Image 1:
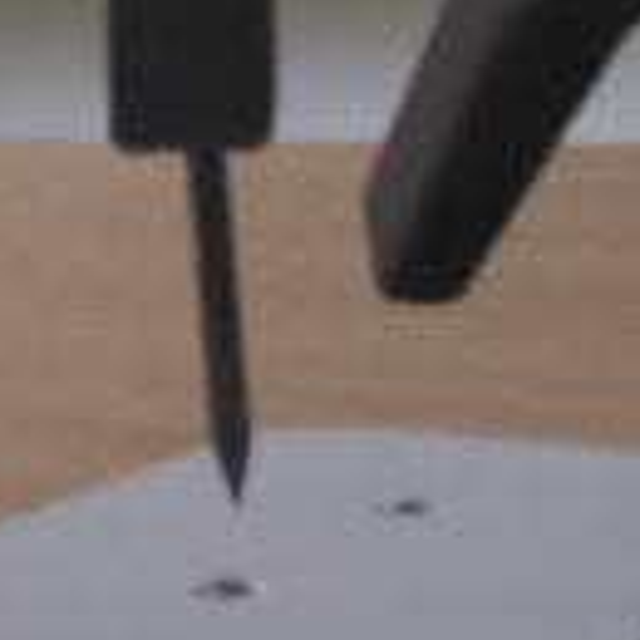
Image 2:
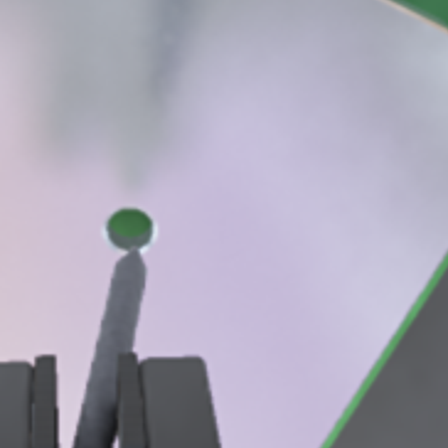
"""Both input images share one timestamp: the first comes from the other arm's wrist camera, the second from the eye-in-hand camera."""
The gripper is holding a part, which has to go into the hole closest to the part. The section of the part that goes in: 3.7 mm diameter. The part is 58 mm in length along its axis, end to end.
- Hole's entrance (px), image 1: [226, 588]
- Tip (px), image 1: [237, 505]
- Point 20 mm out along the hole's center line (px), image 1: [216, 370]
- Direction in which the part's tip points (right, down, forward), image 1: [0.09, 1.00, 0.00]
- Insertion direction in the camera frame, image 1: [0.06, 0.99, 0.10]
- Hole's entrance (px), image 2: [130, 230]
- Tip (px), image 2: [135, 248]
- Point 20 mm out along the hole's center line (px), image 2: [128, 307]
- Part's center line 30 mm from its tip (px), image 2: [104, 393]
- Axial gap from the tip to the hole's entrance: 7.8 mm
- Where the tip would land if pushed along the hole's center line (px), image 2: [135, 220]
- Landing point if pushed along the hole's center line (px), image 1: [240, 590]

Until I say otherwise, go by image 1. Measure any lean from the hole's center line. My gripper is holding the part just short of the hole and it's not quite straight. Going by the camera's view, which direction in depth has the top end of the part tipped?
Away from the camera

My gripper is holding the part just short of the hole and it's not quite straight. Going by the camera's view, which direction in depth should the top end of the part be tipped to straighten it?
Toward the camera

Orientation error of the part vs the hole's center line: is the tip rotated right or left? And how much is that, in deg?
Right, 3 degrees

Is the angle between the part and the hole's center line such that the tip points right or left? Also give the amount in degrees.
Right, 3 degrees

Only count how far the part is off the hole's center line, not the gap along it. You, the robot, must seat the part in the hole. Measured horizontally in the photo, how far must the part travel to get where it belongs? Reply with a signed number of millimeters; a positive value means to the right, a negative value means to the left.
-1.3 mm

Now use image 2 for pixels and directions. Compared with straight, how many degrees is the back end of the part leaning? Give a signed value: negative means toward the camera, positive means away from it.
+3°
